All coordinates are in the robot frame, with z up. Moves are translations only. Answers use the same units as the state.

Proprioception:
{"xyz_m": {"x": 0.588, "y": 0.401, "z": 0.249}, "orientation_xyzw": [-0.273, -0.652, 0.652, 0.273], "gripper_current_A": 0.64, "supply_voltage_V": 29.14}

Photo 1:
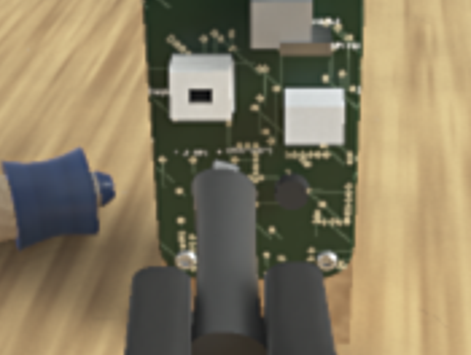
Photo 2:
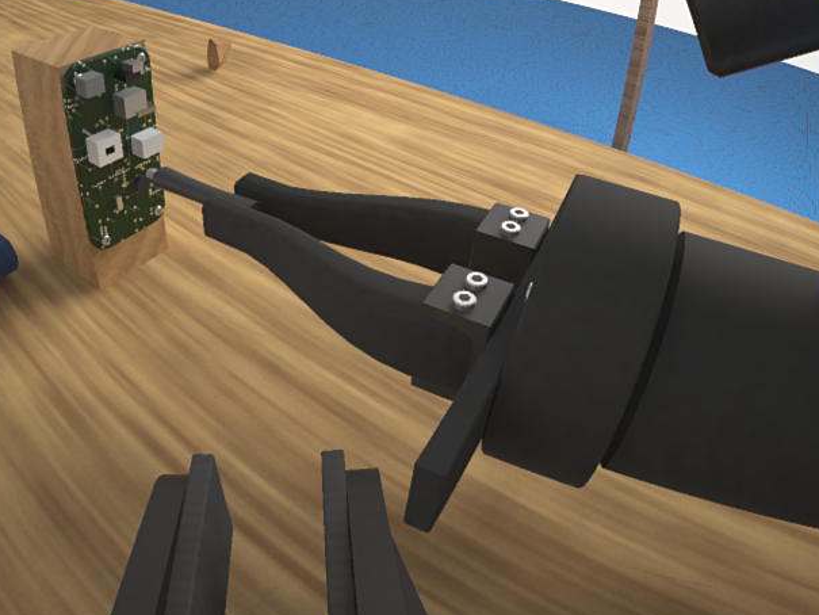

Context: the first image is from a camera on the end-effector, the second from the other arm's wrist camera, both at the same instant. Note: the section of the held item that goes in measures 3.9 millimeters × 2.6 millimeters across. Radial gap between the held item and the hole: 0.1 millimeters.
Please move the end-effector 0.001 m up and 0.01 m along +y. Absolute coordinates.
{"x": 0.588, "y": 0.411, "z": 0.250}
